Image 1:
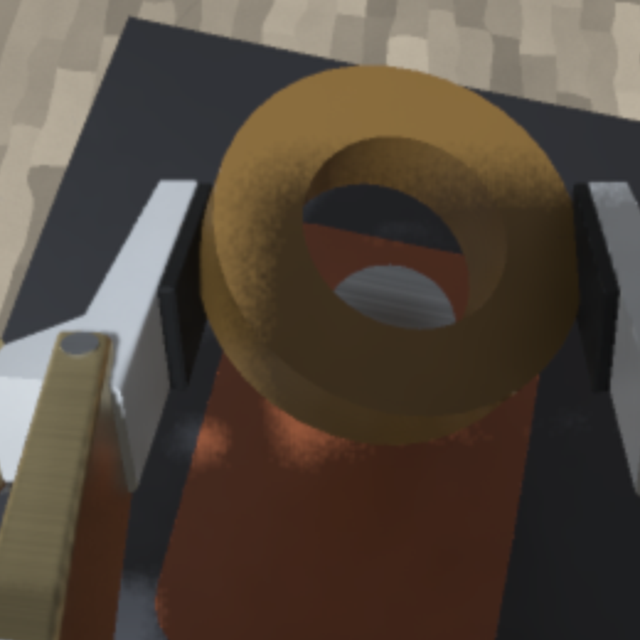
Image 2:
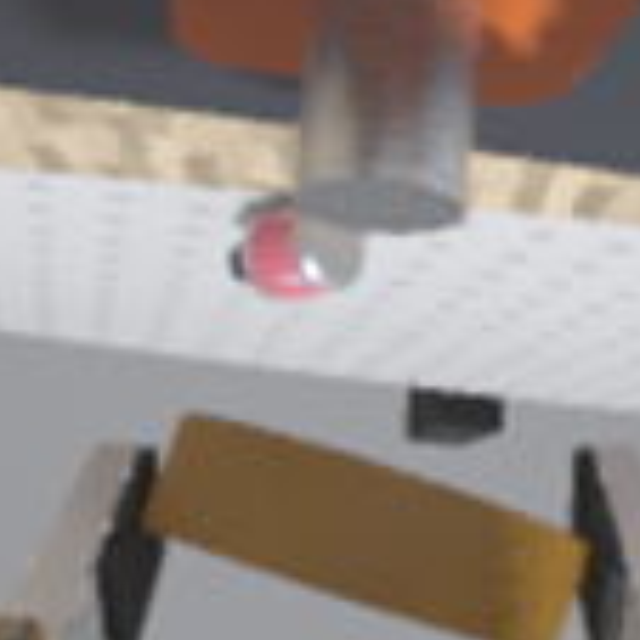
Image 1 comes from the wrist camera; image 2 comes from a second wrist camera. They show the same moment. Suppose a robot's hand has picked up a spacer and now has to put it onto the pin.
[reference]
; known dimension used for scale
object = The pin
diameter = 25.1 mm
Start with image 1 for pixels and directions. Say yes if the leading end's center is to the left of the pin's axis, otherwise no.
yes

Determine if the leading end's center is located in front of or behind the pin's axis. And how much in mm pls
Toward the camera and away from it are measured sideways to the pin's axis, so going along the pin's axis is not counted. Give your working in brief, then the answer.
Image 1: leading end at (376, 271), pin at (388, 325)
Image 2: leading end at (383, 485), pin at (378, 207)
Let g be the gap along the axis, d the offset away from image 1's camera, and s the offset to the right in image 1
s ≈ -3.3 mm
In image 1 it looks 8.0 mm out along the axis: 0.35 g + 0.93 d + 0.02 s = 8.0
In image 2 it looks 35.8 mm out along the axis: 0.95 g + 0.31 d - 0.02 s = 35.8
Solving: g = 39.7 mm, d = -6.3 mm
Answer: 6.3 mm in front

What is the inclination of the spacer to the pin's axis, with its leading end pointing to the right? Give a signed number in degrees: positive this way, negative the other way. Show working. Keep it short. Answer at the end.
Leading end at (376, 271)
10 mm back along its center line: (395, 244)
If it were straight, that would be at (379, 244)
The difference has a component of 16.1 px to the right
At about 6.91 px/mm, that's 16.1 / 6.91 = 2.3 mm
Its rear end leans asin(2.3 / 10) = 13° that way, so its leading end points to the left
Answer: -13

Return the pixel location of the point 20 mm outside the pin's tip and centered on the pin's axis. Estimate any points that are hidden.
(395, 285)

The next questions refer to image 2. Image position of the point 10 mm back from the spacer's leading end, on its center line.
(359, 558)

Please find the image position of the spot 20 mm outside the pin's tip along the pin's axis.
(366, 345)

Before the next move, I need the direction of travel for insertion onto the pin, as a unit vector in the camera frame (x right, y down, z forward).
[0.08, -0.95, 0.29]

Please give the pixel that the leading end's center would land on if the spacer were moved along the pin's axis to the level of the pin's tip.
(407, 196)

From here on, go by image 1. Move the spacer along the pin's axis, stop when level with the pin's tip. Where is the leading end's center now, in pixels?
(366, 355)

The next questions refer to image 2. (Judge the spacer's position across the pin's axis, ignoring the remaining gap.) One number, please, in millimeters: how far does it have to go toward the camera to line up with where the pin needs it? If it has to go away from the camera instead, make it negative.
-6.2 mm
